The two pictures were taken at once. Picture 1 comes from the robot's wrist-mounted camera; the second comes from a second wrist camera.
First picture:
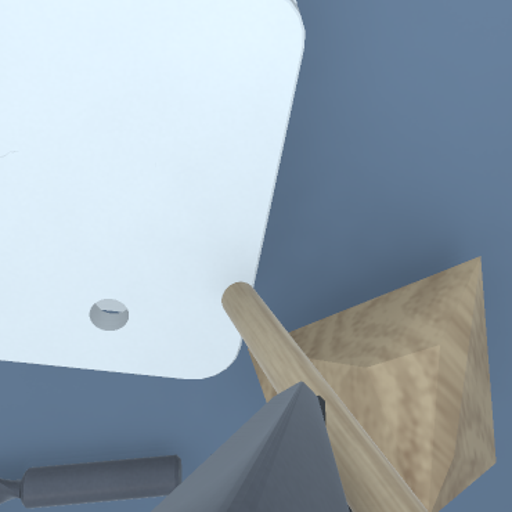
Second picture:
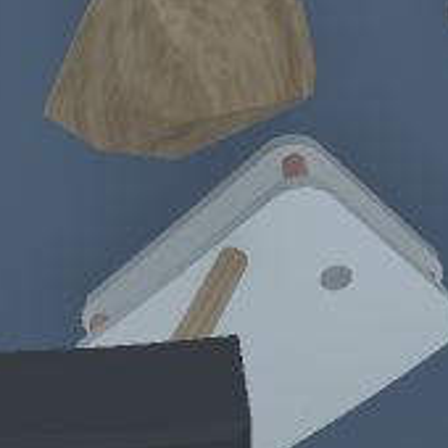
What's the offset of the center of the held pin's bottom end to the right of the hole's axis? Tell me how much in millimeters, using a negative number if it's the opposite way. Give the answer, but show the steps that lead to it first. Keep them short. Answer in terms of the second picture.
Tip at (233, 259), hole at (335, 278)
Gap along the axis ≈ 3.5 mm
Pushed straight in, it lands at (233, 248)
Its miss has a component of 97.9 px left
Scale that way ≈ 5.21 px/mm
Offset = 97.9 / 5.21 = 18.8 mm
=> -18.8

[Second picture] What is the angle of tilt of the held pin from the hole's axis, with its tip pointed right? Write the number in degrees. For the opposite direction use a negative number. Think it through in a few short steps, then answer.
Tip at (233, 259)
20 mm back along its center line: (194, 330)
If it were straight, that would be at (236, 331)
The difference has a component of 42.1 px left
At about 6.05 px/mm, that's 42.1 / 6.05 = 7.0 mm
Its rear end leans asin(7.0 / 20) = 20° that way, so its tip points right
=> +20

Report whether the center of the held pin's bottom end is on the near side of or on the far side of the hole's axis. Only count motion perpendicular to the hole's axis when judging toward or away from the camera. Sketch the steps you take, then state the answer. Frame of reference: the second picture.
The second picture: tip at (233, 259), hole at (335, 278)
The first picture: tip at (238, 298), hole at (109, 315)
Let g be the gap along the axis, d the offset away from the second picture's camera, and s the offset to the right in the second picture
s ≈ -18.8 mm
In the second picture it looks -7.8 mm out along the axis: 0.64 g + 0.77 d + 0.07 s = -7.8
In the first picture it looks -6.0 mm out along the axis: 0.61 g - 0.41 d + 0.68 s = -6.0
Solving: g = 3.5 mm, d = -11.3 mm
=> near side
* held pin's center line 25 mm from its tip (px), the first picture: (288, 368)
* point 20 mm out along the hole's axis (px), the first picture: (87, 404)
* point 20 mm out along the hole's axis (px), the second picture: (350, 347)
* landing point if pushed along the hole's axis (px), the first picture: (238, 286)
